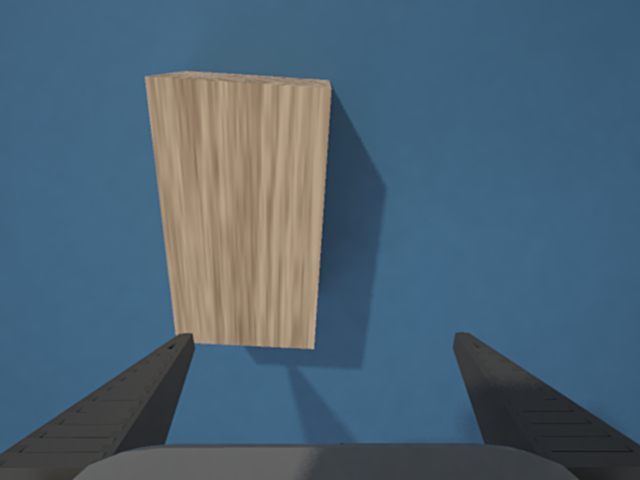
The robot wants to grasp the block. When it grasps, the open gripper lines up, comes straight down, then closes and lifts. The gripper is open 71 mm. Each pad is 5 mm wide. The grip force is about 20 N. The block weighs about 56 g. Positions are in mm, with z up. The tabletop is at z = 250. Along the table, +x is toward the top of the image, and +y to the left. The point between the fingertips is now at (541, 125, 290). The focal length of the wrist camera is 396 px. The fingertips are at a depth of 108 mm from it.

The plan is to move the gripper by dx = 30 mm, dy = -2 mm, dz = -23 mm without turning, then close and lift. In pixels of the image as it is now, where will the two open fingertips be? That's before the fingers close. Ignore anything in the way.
(208, 209) and (449, 207)

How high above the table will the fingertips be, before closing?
16 mm

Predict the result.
A finger hits the block on the way in.
